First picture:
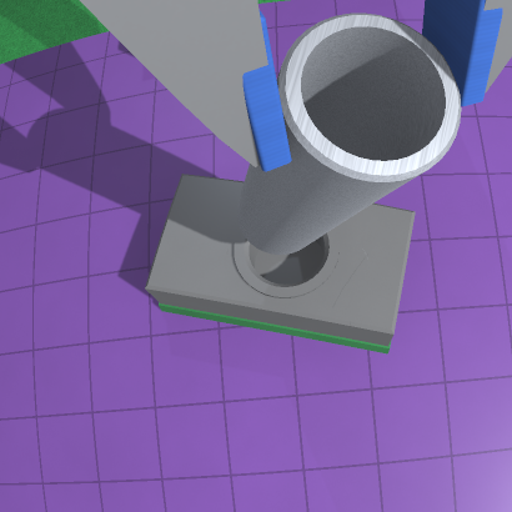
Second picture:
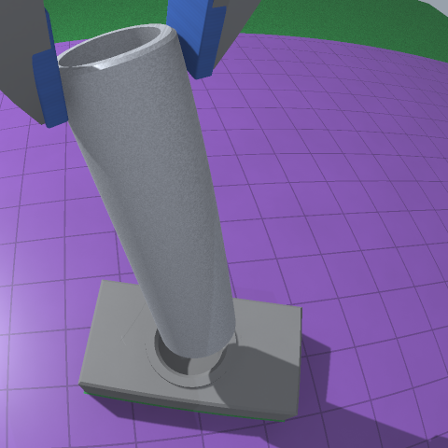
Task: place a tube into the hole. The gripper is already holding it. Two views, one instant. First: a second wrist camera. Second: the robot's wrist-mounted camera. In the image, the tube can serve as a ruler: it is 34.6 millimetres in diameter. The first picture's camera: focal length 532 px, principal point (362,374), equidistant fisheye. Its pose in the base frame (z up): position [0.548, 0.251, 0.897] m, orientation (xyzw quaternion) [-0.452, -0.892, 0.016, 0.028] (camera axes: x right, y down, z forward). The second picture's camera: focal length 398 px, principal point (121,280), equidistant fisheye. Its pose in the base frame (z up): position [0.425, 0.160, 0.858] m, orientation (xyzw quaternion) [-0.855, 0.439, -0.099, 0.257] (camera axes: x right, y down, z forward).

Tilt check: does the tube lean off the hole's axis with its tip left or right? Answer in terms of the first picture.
Left

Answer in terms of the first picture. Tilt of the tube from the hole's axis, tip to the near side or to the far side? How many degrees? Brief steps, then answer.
Tip at (280,212)
50 mm back along its center line: (302,183)
If it were straight, that would be at (266,143)
The difference has a component of 40.9 px to the near side
At about 2.64 px/mm, that's 40.9 / 2.64 = 15.5 mm
Its back end leans asin(15.5 / 50) = 18° that way, so its tip points to the far side
So: Far side, 18°
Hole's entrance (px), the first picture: (286,246)
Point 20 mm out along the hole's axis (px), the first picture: (282,228)
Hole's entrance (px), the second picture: (191,341)
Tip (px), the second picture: (197,324)
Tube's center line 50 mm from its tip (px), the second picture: (175,247)
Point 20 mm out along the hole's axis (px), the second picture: (194,329)
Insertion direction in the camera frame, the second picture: [0.08, 0.43, 0.90]
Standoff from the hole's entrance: 32.0 mm
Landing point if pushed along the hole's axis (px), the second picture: (191,344)
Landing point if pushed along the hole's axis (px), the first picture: (286,243)
